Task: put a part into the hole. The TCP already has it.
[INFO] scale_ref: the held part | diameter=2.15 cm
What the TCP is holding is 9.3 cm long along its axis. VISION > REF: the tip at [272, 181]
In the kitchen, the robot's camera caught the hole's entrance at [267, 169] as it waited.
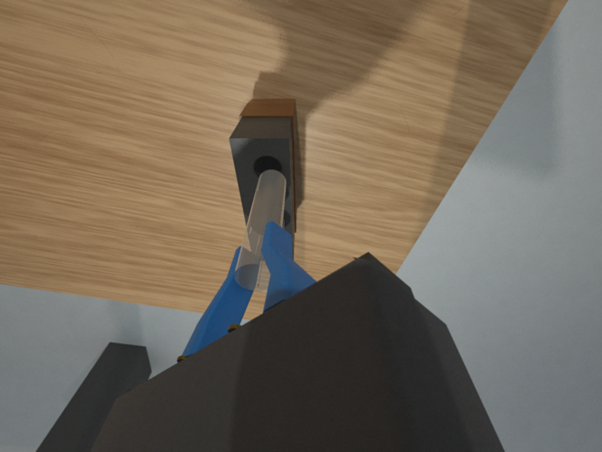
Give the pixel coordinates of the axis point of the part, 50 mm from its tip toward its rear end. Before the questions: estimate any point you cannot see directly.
[265, 222]
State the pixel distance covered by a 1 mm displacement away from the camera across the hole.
1.1
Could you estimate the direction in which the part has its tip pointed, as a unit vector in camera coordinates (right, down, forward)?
[0.00, -0.65, 0.76]
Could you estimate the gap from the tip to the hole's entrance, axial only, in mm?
9.3 mm
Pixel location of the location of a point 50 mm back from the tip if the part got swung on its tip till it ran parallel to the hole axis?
[264, 222]
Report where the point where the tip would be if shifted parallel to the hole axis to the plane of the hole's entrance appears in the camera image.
[273, 175]
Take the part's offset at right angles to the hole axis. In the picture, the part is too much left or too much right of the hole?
Too much right
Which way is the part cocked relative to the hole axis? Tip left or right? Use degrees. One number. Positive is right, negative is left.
0
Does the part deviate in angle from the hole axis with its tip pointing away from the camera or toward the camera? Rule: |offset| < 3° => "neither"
neither
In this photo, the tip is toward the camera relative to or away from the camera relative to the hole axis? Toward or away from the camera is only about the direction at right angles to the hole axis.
Away
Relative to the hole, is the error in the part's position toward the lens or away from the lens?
Away from the lens
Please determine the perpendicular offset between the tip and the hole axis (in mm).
6.6 mm
